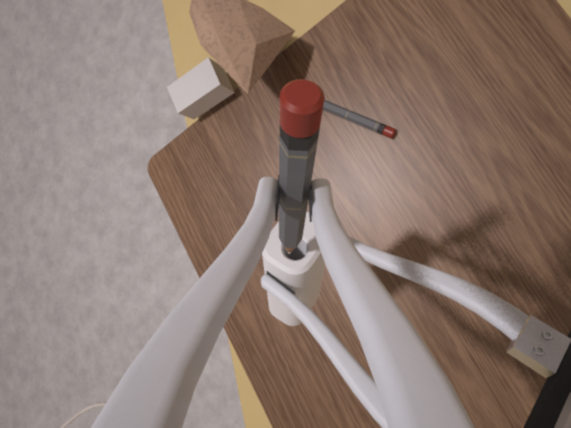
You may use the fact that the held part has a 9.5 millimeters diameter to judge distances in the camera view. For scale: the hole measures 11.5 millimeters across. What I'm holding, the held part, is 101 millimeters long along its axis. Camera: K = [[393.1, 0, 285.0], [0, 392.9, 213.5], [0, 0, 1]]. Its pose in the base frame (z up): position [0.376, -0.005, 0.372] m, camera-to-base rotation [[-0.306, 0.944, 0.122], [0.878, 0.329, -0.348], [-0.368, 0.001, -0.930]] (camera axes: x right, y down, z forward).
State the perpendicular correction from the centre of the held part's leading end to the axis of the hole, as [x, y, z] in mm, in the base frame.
[-3.8, 0.7, -3.0]

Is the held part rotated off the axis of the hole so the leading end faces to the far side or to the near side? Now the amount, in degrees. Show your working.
If it were straight, the held part would be seen about 26° from end-on
It's seen about 19° from end-on
Its back end leans 26 - 19 = 7° to the near side, so its leading end points to the far side
=> Far side, 7°

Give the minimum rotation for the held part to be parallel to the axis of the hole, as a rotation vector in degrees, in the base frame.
[3, -5, 3]

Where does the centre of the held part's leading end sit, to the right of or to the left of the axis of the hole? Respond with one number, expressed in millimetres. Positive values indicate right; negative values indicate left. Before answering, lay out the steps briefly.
Leading end at [289, 252], hole at [295, 247]
Gap along the axis ≈ 3.2 mm
Pushed straight in, it lands at [289, 255]
Its miss has a component of 6.0 px left
Scale that way ≈ 2.21 px/mm
Offset = 6.0 / 2.21 = 2.7 mm
=> -2.7

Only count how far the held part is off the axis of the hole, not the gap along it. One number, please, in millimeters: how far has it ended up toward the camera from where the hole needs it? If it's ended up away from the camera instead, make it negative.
+4.1 mm

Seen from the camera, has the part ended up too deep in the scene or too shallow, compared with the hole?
Too shallow

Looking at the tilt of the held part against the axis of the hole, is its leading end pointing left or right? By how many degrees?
Left, 1°

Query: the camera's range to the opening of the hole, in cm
17.9 cm

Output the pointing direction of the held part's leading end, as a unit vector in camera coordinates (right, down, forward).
[-0.02, 0.42, 0.91]

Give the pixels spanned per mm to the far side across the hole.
2.0

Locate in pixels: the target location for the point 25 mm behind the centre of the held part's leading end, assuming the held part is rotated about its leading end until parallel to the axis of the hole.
[289, 224]

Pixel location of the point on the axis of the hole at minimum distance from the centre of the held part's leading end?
[295, 244]
